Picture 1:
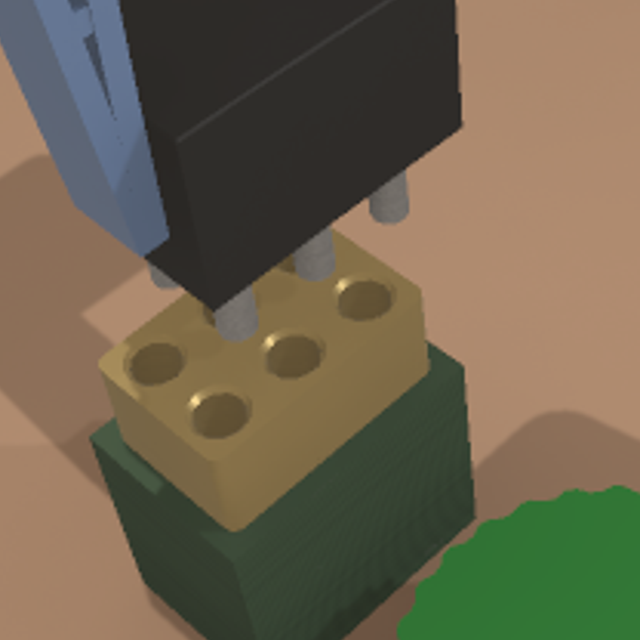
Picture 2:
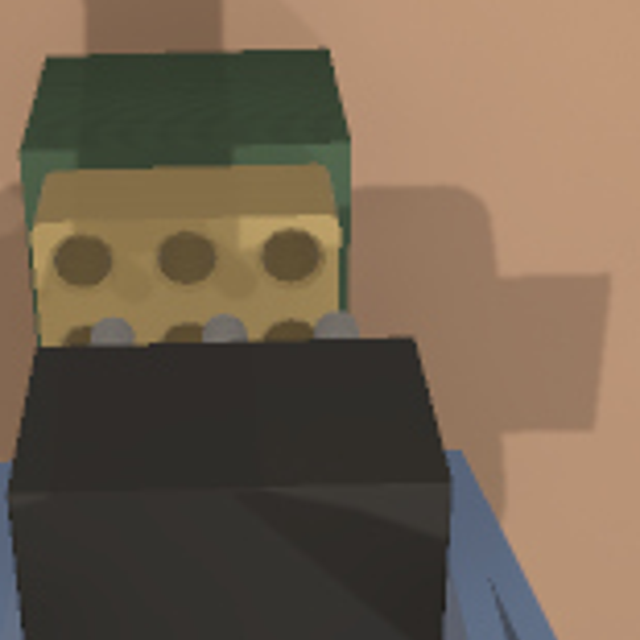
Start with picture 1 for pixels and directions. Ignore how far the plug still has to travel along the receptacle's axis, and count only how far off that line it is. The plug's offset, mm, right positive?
4.5 mm
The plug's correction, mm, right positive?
-4.5 mm
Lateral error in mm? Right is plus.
4.5 mm
